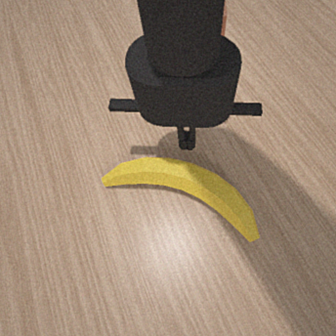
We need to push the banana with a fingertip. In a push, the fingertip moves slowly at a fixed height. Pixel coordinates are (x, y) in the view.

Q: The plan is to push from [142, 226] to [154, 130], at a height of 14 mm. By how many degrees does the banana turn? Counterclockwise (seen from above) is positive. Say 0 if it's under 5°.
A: -47
